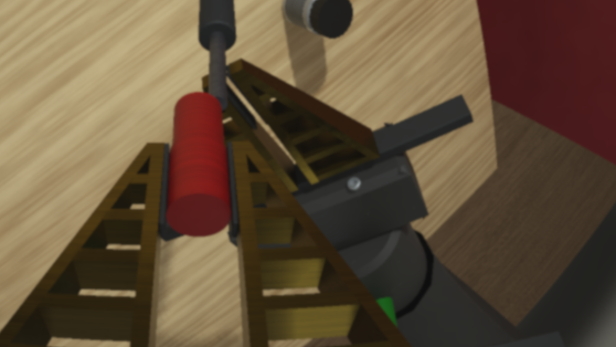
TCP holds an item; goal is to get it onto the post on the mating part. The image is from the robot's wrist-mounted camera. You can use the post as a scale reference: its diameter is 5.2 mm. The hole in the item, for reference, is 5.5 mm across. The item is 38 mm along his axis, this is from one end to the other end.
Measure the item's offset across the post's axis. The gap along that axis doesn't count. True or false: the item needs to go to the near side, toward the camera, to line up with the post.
True
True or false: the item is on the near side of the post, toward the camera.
False
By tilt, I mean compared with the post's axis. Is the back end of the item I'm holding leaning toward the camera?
Yes.
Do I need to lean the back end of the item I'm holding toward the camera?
No.
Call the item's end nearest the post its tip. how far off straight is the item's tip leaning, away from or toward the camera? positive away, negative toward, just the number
+5°
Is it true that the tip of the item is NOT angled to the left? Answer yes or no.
no
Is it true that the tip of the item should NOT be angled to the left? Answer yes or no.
yes
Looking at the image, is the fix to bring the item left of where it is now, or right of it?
The fix is to bring it right.
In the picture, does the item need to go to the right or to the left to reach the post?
It needs to go to the right.
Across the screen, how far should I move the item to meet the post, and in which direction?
5 mm to the right
